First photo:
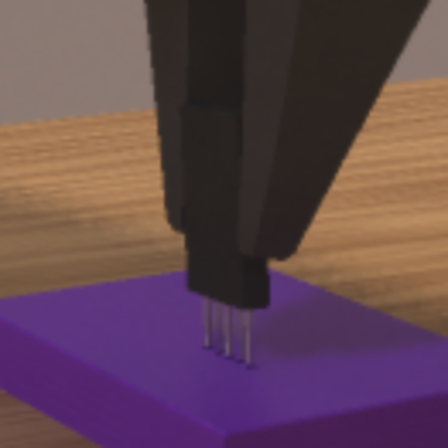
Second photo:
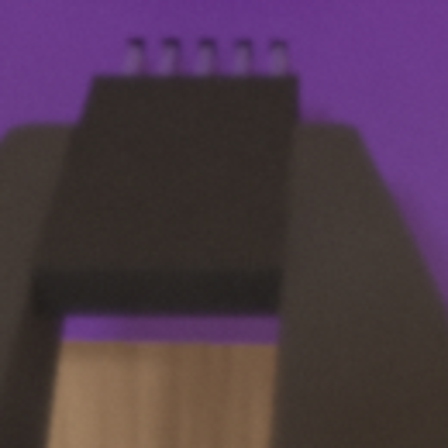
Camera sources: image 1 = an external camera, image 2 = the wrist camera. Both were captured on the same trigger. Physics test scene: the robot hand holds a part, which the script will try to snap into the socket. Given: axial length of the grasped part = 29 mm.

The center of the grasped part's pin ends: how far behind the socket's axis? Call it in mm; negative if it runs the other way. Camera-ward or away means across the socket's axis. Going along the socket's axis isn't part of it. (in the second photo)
0.0
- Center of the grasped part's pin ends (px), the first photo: (230, 354)
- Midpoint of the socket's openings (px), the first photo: (229, 357)
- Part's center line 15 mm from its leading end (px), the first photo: (225, 228)
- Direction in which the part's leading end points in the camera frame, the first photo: [0.03, 0.97, 0.23]
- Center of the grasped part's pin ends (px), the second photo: (207, 50)
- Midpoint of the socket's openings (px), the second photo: (207, 47)
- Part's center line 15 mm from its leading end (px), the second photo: (184, 159)
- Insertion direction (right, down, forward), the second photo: [0.03, -0.45, 0.89]
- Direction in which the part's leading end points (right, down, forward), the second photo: [0.00, -0.47, 0.89]
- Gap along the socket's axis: 0.3 mm
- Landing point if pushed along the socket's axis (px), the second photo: (207, 48)
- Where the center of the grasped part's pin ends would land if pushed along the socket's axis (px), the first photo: (230, 357)
